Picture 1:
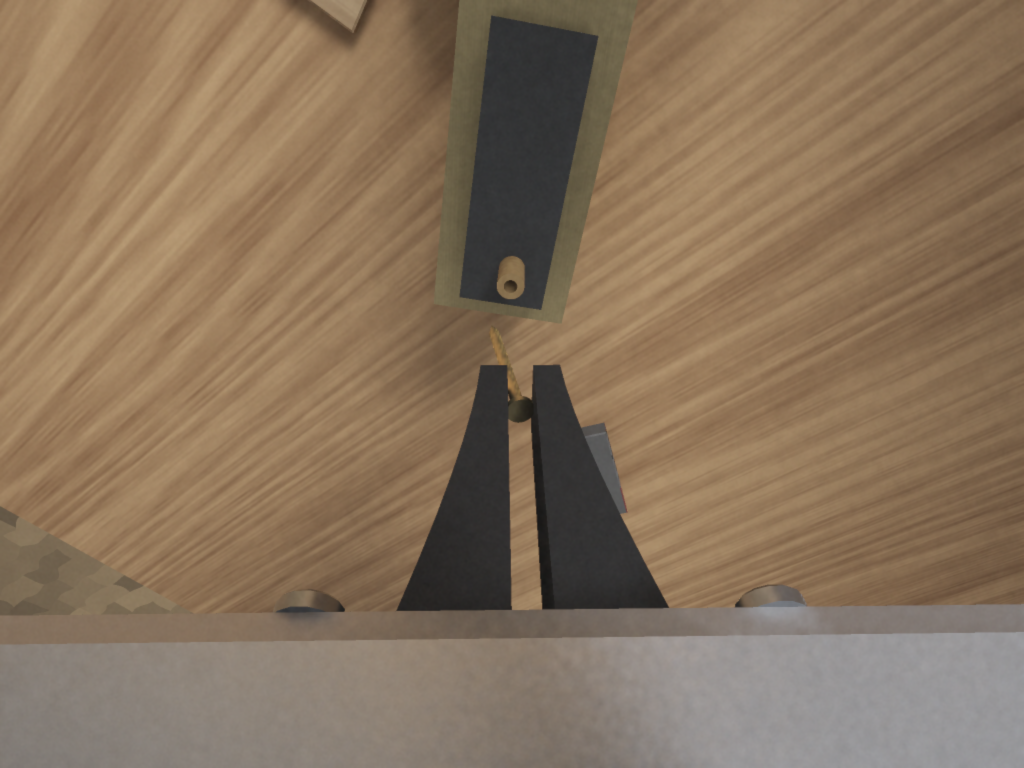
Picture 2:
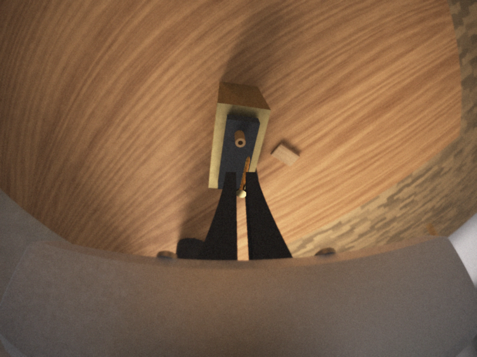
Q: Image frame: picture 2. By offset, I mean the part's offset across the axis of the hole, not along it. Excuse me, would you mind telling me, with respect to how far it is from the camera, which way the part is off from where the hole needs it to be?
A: Too near the camera
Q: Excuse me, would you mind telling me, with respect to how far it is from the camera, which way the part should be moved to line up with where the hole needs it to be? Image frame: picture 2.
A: Farther from the camera
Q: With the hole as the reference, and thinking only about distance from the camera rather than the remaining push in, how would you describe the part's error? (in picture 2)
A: Closer to the camera than the target
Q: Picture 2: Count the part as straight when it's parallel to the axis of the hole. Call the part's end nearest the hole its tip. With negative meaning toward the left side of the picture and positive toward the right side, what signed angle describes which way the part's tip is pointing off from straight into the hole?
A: +12.1°
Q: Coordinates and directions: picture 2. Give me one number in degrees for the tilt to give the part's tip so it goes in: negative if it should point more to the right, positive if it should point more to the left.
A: +12.1°
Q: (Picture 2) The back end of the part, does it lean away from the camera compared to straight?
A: No
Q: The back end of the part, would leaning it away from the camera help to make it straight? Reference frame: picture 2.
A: Yes
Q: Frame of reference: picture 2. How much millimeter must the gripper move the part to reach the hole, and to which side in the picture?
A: 3.4 mm to the left
